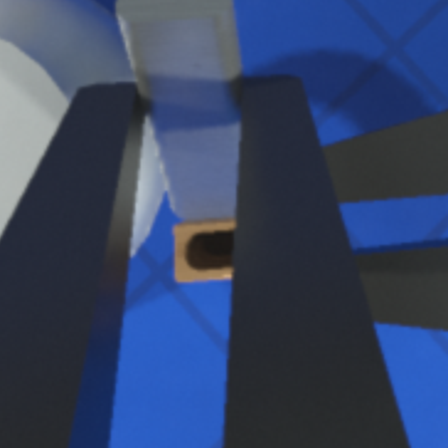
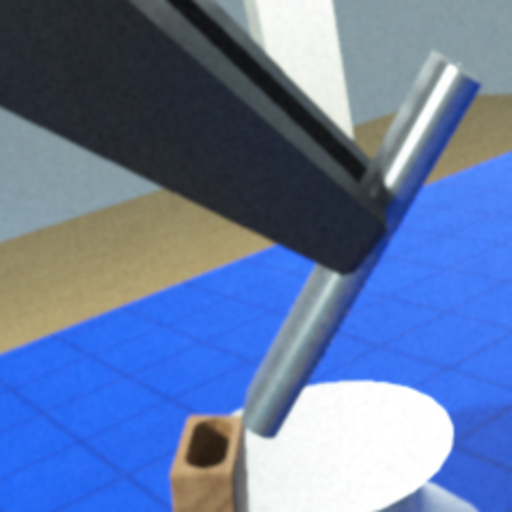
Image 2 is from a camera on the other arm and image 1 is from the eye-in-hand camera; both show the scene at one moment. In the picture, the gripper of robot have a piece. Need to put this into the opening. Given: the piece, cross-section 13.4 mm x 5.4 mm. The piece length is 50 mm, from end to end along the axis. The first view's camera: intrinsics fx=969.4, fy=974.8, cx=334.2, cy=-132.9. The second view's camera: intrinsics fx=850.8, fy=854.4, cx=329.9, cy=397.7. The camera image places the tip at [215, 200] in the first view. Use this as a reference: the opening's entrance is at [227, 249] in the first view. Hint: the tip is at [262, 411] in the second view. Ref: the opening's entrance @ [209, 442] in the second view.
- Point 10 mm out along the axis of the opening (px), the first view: [220, 255]
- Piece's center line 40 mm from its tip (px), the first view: [184, 49]
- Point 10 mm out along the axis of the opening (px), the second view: [204, 376]
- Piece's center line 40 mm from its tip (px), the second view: [411, 145]
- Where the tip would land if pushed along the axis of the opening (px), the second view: [263, 438]
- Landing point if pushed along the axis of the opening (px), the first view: [218, 199]
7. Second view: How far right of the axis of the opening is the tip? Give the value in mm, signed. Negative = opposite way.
7.4
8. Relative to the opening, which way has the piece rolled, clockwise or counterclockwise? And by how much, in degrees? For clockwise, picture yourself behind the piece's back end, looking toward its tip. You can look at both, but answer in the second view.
0°
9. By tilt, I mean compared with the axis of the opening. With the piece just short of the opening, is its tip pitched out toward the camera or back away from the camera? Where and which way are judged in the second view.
Back away from the camera
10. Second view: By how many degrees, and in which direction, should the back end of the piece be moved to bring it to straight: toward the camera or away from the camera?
5°, away from the camera
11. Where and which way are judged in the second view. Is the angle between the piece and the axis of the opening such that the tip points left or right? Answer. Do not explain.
Left
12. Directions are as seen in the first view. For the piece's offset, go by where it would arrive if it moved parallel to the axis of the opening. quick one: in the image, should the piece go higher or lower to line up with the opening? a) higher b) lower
b
